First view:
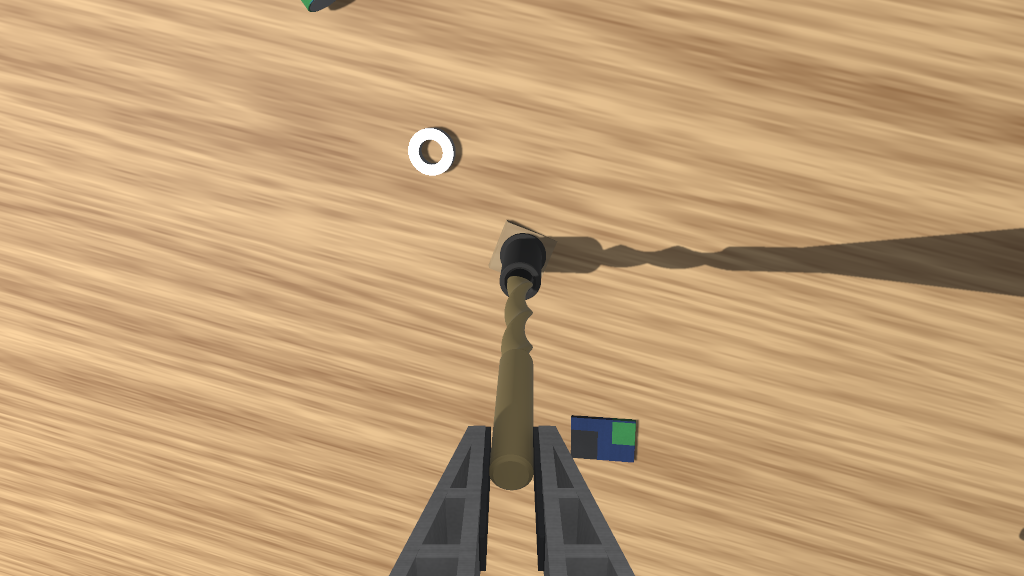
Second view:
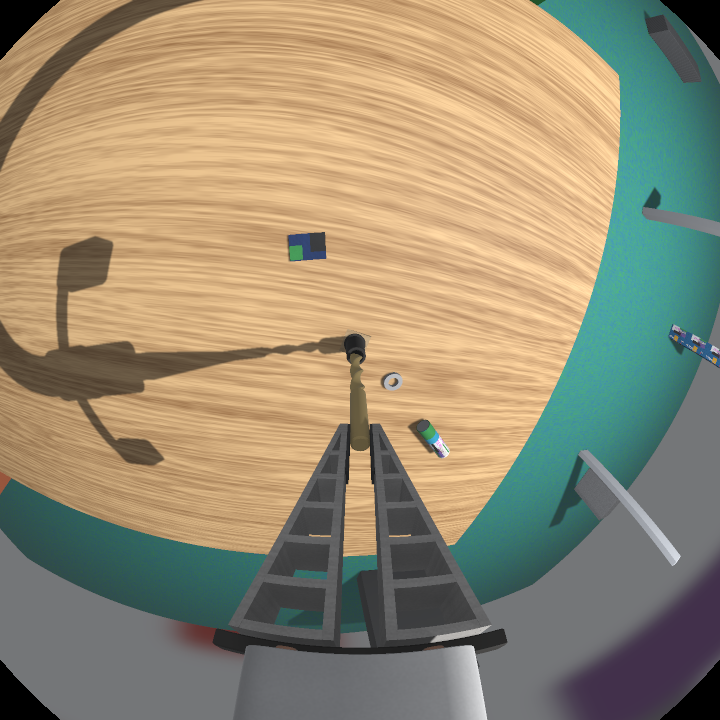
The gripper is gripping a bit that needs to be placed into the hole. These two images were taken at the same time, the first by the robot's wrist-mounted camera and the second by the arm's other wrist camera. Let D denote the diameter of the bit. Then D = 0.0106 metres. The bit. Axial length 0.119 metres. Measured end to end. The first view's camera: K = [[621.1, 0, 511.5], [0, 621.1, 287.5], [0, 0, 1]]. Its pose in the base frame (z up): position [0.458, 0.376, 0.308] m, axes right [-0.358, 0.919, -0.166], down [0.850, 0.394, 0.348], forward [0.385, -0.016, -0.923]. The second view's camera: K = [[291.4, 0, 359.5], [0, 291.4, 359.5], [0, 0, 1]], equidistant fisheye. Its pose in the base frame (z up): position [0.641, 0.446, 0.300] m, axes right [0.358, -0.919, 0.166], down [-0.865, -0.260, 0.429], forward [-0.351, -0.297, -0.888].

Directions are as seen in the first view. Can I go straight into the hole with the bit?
Yes. It's lined up and straight, so push it straight in.
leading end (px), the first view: [520, 282]
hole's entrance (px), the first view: [520, 282]
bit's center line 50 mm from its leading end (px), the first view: [517, 339]
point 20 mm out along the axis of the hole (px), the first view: [518, 302]
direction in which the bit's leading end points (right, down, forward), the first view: [0.03, -0.39, 0.92]
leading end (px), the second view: [356, 356]
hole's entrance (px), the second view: [356, 356]
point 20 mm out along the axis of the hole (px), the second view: [357, 365]
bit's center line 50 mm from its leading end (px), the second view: [357, 383]
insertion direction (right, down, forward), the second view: [-0.05, -0.39, 0.92]
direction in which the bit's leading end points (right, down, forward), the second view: [-0.03, -0.40, 0.92]
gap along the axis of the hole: 0.3 mm
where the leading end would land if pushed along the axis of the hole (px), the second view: [356, 356]
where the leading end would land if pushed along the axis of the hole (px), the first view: [520, 282]
